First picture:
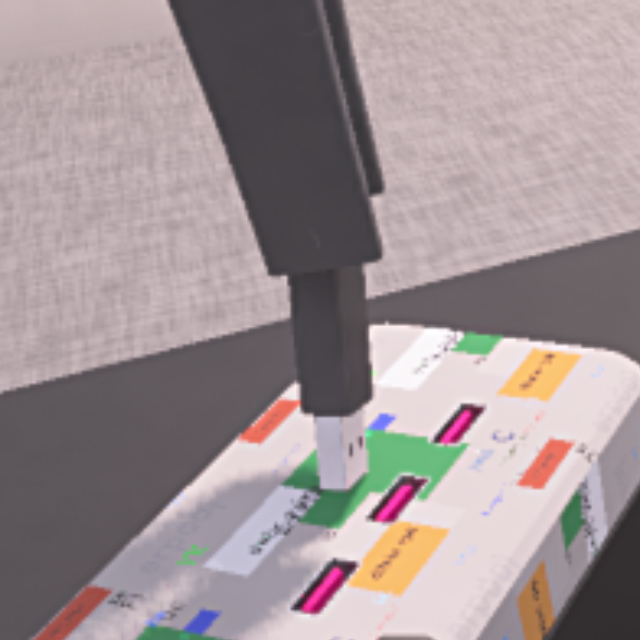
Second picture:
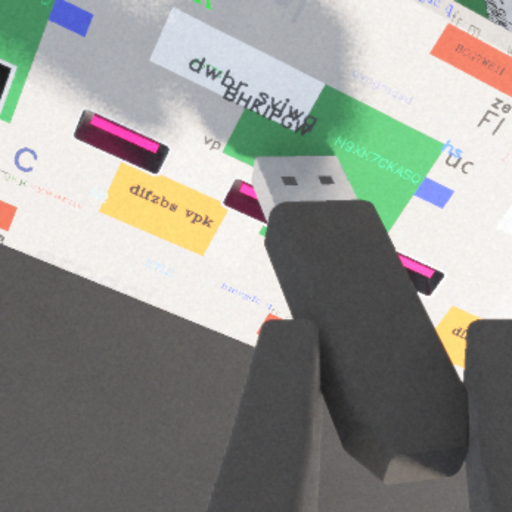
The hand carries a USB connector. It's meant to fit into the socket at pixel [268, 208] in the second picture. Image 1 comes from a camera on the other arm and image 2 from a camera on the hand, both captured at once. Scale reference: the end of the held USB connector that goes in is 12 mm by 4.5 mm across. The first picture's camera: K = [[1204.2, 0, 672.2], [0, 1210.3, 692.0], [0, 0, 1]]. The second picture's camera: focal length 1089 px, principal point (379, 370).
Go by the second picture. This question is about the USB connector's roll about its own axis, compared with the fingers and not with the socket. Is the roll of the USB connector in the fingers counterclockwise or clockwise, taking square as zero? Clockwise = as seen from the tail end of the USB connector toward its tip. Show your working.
Across its tip, its midline runs from (252, 168) to (333, 167)
Square in the fingers, that would run from (252, 177) to (334, 159)
So it's rolled about 13° clockwise
Answer: Clockwise
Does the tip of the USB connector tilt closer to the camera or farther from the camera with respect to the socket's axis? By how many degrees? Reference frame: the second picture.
6 degrees closer
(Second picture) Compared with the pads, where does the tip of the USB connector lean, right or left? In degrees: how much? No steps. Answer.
18 degrees left
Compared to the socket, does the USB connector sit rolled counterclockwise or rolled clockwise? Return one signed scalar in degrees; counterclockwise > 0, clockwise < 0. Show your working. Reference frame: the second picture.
Across its tip, its midline runs from (252, 168) to (333, 167)
Matched to the socket, that would run from (256, 158) to (329, 177)
So it's rolled about 17° counterclockwise
Answer: 17
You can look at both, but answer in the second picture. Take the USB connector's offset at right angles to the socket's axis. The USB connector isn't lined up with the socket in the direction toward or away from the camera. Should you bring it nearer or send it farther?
Farther
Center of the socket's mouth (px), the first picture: (397, 499)
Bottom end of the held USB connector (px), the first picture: (344, 480)
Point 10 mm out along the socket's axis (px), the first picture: (382, 447)
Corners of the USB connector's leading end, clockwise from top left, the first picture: (319, 489), (342, 470), (368, 471), (347, 491)
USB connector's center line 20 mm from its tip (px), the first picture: (334, 355)
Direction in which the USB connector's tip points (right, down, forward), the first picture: [-0.03, 0.90, 0.43]
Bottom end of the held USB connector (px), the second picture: (293, 168)
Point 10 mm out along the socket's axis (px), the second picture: (262, 247)
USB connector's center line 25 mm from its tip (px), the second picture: (347, 289)
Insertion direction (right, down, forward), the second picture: [0.00, -0.66, 0.75]
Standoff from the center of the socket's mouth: 2.3 mm
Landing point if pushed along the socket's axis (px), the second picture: (294, 160)
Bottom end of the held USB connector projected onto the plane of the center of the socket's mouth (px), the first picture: (348, 491)
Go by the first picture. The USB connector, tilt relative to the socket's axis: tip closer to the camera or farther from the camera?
Closer
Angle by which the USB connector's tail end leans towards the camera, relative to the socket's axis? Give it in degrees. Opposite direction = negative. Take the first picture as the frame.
-17
